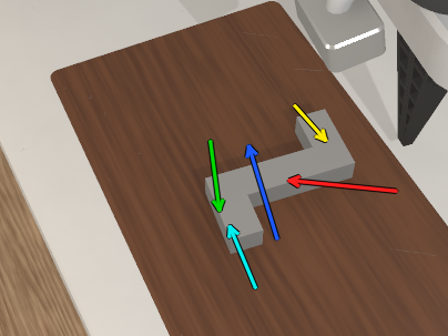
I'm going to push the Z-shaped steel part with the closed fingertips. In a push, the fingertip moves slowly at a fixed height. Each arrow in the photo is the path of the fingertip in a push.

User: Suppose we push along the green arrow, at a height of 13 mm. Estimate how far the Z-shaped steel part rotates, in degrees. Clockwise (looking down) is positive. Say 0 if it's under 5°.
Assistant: -22
